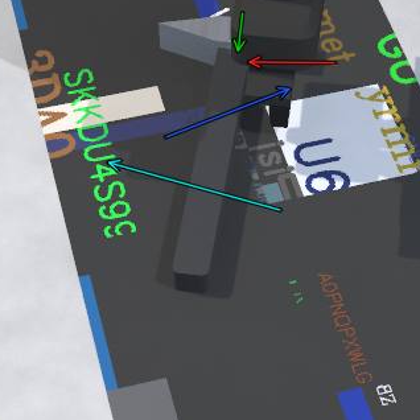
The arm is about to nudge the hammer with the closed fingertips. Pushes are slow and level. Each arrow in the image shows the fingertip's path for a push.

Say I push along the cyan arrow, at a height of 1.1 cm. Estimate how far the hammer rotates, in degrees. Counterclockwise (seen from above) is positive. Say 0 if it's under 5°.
-37
